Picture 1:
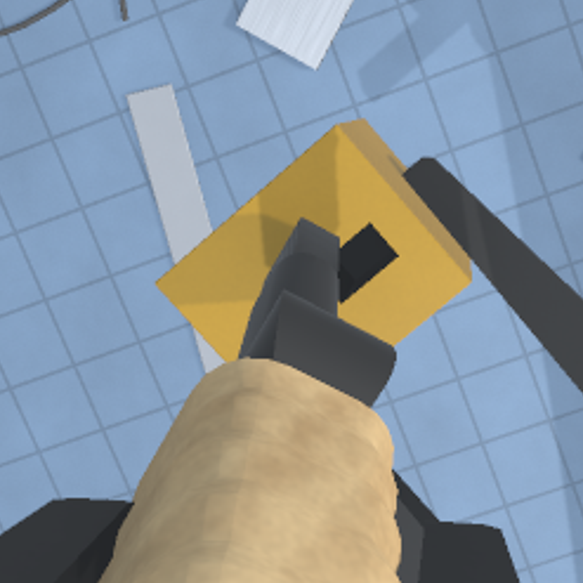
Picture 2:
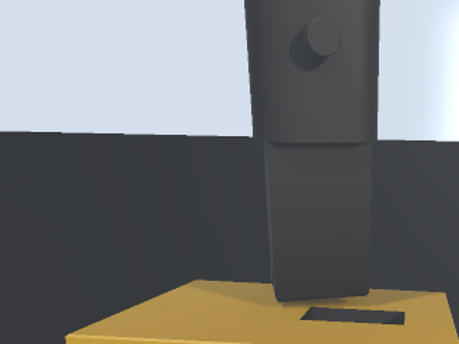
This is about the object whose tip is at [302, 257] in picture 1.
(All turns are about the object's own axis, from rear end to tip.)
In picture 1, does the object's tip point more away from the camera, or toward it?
away

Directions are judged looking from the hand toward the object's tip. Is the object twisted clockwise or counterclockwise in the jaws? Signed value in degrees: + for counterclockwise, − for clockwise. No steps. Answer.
-28

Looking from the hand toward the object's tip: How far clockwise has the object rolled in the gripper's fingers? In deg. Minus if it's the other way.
28
